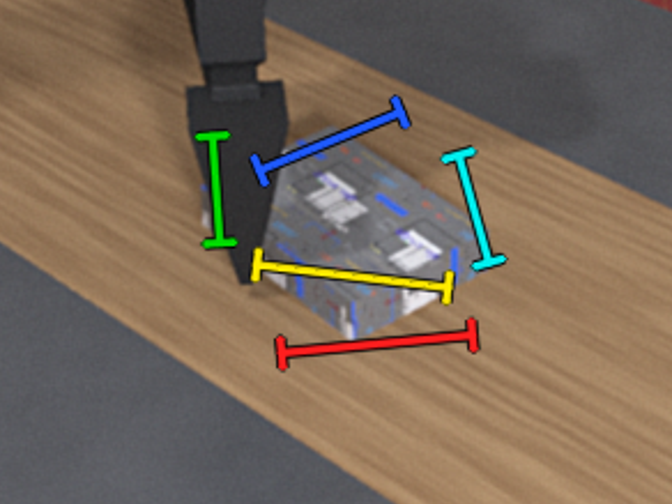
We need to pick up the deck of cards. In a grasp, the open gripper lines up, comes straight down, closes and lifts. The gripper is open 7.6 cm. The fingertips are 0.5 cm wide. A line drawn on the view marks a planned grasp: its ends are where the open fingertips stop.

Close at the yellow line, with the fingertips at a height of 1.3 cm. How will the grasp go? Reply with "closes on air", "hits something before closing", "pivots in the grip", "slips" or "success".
slips
